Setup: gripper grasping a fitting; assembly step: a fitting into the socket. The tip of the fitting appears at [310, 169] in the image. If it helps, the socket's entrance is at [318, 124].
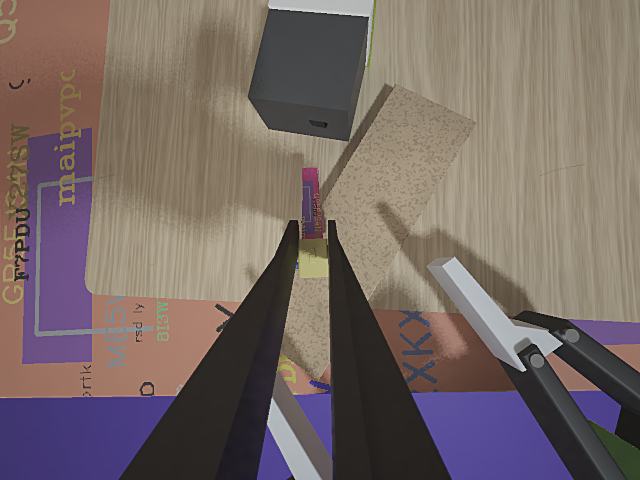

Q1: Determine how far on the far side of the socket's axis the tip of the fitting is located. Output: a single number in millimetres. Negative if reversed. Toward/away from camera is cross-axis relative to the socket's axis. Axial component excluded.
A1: 4
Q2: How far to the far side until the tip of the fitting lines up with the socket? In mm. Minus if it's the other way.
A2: -4
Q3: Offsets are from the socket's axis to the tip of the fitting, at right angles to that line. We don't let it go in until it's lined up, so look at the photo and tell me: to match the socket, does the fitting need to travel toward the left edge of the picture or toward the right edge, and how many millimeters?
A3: Toward the left edge, 1 mm
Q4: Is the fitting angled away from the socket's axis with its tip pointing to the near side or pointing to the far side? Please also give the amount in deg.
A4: 8° to the far side
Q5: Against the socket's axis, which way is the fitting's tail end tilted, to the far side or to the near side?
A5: Near side
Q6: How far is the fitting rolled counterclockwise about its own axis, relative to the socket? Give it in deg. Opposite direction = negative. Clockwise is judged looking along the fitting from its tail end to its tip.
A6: -6
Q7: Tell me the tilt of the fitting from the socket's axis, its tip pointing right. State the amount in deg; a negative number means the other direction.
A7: -14
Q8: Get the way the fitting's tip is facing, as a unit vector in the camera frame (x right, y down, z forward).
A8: [-0.05, -0.99, 0.15]
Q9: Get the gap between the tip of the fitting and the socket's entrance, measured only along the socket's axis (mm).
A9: 23
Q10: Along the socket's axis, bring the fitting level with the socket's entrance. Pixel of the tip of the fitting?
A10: [319, 128]
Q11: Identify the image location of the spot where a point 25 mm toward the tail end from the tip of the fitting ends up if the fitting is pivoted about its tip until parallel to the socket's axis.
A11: [300, 213]
